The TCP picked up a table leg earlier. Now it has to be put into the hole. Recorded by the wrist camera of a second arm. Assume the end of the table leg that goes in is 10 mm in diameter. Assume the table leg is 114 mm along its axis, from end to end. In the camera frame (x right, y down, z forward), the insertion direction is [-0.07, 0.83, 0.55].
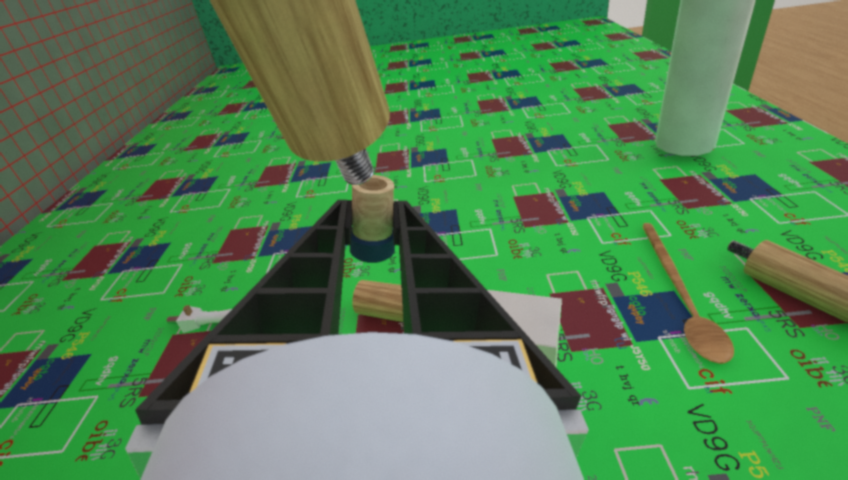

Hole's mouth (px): [372, 184]
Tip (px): [359, 174]
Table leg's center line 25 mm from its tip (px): [331, 109]
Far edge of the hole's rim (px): [372, 177]
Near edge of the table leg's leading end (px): [360, 185]
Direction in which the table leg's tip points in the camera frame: [0.18, 0.58, 0.79]
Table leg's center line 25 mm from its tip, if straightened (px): [358, 93]
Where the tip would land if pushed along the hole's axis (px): [359, 223]
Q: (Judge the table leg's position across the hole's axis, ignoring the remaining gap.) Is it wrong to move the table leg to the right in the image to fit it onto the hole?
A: No
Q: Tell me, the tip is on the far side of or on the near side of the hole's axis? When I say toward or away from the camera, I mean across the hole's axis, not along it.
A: Near side
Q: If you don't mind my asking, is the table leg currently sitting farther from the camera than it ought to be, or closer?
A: closer
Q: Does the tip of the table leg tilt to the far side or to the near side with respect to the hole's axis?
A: Far side
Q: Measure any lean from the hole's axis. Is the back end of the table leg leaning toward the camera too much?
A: Yes
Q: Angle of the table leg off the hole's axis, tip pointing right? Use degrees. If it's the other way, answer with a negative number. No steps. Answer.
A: 16
